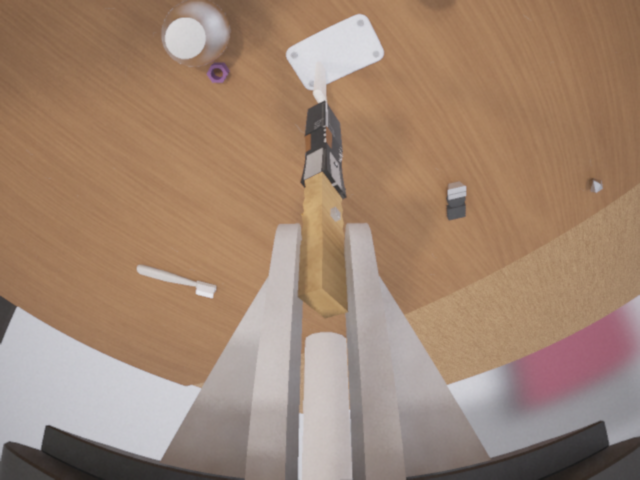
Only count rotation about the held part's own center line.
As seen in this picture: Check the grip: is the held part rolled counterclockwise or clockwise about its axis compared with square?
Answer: Counterclockwise

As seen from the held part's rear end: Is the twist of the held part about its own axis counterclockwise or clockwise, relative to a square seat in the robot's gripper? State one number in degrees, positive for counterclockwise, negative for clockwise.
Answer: +31
